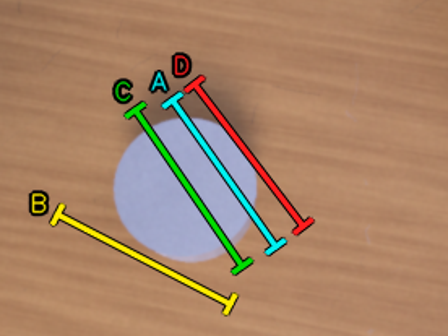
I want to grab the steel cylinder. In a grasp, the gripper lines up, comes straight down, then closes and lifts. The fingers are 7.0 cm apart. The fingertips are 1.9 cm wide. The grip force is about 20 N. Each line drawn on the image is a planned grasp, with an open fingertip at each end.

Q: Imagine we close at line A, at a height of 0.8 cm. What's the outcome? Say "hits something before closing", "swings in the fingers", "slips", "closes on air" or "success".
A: success
